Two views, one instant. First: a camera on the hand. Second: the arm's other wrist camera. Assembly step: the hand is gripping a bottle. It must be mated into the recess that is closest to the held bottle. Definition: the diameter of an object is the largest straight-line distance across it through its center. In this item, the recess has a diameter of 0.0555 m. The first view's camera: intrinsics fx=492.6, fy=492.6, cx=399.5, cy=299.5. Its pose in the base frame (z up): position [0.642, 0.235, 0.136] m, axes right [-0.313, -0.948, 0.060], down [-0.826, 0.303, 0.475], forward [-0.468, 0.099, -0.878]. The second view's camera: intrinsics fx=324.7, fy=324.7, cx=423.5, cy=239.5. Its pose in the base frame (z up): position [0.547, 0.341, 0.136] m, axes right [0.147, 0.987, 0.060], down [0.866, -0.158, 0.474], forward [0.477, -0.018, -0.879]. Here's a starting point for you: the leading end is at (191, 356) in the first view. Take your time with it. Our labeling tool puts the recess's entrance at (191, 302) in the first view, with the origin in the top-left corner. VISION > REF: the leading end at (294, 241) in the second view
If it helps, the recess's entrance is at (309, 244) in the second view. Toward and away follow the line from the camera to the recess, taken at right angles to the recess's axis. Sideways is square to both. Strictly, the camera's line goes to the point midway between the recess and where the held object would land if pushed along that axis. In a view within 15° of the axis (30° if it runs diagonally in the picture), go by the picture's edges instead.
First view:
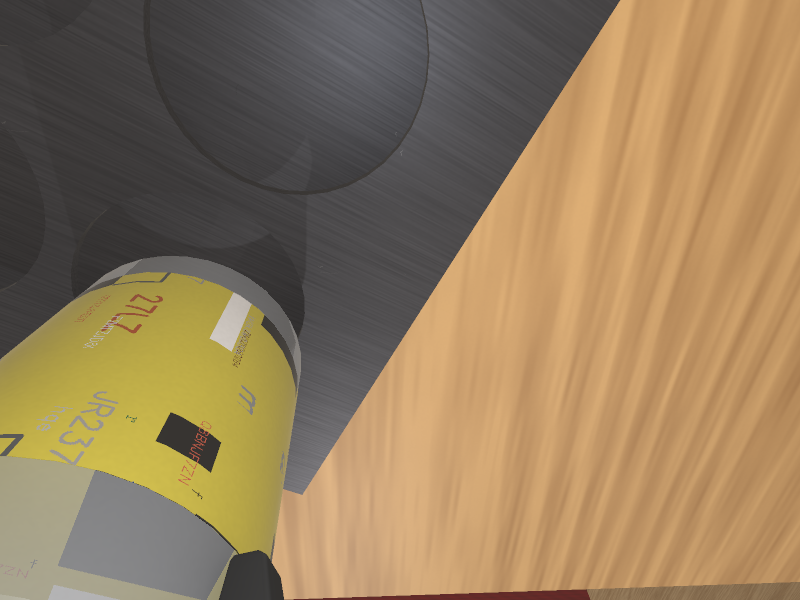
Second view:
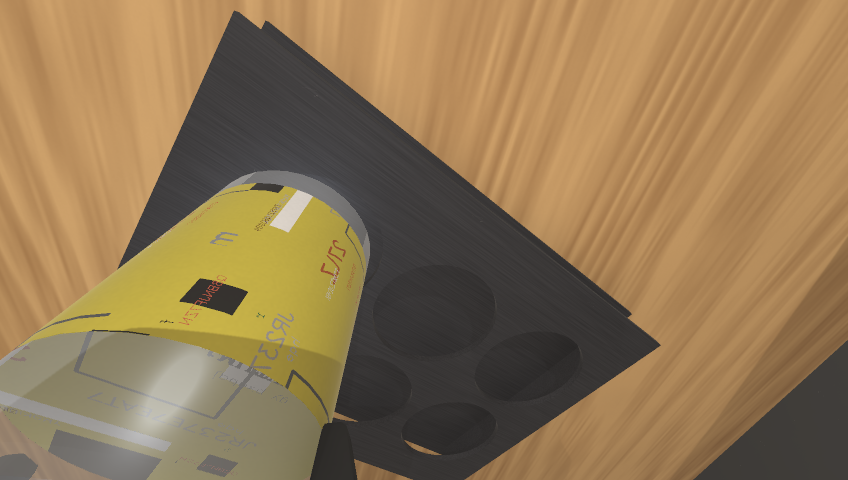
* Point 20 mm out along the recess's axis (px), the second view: (294, 274)
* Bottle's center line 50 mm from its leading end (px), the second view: (213, 372)
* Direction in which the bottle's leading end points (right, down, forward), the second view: [-0.01, -0.53, 0.85]
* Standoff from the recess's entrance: 12 mm
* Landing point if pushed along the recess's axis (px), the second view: (304, 225)
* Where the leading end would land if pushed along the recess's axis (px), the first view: (206, 328)

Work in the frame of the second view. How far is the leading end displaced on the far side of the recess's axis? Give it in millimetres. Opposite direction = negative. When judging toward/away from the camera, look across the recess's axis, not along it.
-6

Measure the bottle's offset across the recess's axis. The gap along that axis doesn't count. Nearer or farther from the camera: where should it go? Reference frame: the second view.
farther

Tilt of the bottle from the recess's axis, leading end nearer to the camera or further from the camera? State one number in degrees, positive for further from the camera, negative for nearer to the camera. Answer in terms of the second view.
-5

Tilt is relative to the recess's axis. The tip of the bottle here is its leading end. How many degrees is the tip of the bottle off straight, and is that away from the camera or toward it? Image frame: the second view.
5°, toward the camera

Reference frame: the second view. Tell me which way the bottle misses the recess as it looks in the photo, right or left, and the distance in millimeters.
Left, 5 millimeters
